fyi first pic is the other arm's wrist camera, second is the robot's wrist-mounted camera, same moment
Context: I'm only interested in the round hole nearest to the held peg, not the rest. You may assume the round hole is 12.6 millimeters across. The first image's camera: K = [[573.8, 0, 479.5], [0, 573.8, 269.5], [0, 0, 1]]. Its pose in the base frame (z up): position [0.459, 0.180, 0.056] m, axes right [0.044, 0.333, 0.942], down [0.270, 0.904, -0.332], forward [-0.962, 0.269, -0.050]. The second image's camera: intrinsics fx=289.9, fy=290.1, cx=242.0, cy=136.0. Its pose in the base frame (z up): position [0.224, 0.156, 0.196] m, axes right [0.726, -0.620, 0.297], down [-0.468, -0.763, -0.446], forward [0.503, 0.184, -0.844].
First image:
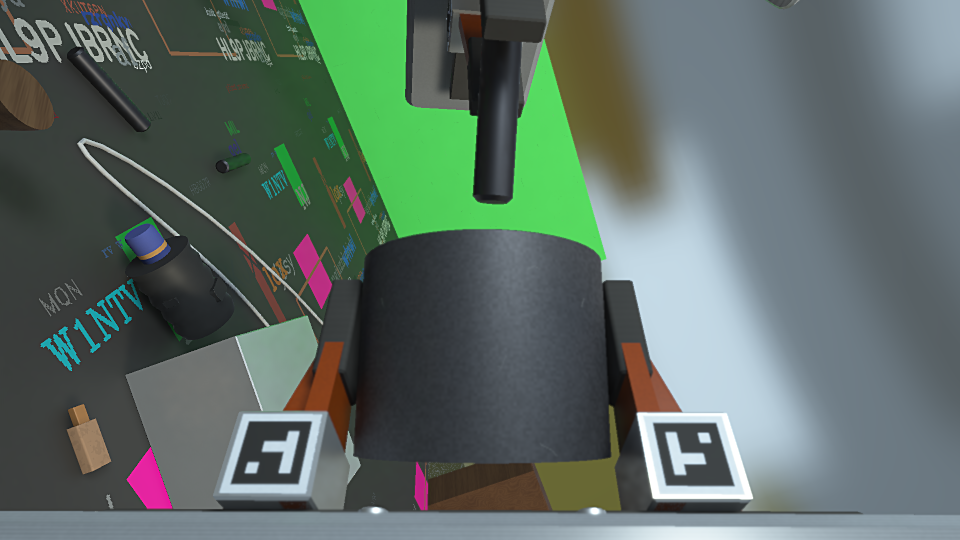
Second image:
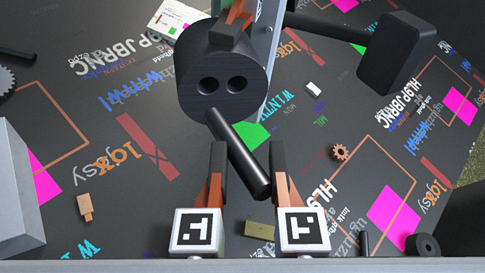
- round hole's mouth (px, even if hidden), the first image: (506,276)
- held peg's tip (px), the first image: (492,202)
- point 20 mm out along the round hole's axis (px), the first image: (505,206)
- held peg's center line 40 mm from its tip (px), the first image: (500,60)
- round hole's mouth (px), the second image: (208,86)
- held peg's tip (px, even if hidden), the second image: (211,114)
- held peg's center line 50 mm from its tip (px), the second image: (254,177)
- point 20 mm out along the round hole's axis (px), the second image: (213,107)
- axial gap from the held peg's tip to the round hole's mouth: 22 mm
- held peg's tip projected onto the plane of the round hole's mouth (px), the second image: (206,91)
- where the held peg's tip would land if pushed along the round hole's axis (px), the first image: (492,277)

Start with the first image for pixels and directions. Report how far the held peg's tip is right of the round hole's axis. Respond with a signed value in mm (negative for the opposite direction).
-4

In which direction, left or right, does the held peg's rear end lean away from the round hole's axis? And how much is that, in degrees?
right, 4°

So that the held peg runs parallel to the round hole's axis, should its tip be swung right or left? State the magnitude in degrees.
right, 4°

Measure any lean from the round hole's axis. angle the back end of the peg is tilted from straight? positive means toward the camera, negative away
+14°

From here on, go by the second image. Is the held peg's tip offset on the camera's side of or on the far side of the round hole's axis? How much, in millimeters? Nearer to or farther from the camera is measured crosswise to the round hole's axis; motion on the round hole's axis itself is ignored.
far side, 3 mm

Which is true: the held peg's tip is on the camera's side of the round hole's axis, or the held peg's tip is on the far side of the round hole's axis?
far side
